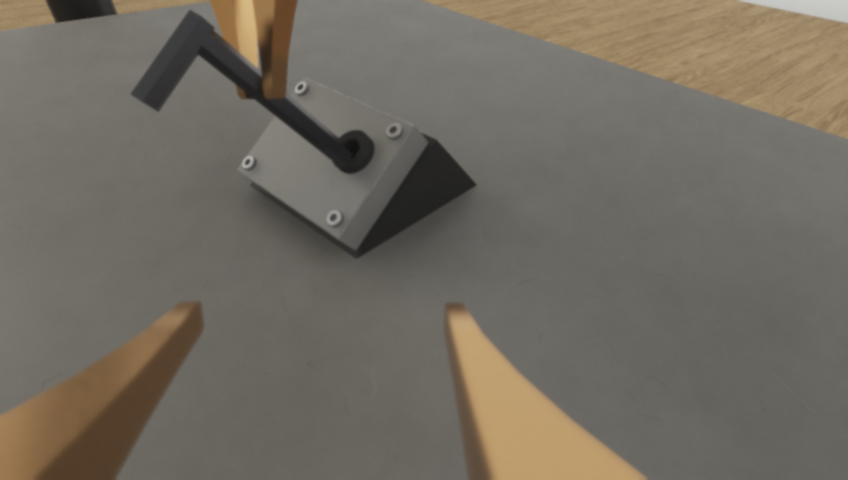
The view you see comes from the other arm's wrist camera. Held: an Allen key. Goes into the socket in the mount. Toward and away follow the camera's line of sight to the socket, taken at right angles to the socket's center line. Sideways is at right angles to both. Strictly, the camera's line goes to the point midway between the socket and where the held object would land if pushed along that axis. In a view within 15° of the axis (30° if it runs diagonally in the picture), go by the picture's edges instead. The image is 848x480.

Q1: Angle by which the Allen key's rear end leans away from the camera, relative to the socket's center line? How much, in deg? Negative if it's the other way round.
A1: +7
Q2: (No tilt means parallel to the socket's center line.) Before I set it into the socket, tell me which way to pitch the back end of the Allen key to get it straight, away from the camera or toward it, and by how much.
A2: Toward the camera by 7°
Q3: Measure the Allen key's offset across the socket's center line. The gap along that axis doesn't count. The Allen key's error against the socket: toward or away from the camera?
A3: Toward
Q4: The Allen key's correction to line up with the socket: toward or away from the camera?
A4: Away
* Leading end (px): (344, 157)
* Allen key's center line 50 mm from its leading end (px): (233, 65)
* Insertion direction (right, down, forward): [0.40, 0.35, 0.85]
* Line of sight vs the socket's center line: 45 deg
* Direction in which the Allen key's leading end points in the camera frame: [0.49, 0.39, 0.78]
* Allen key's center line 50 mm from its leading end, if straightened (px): (246, 68)
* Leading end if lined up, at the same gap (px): (345, 145)
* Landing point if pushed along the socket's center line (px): (348, 160)
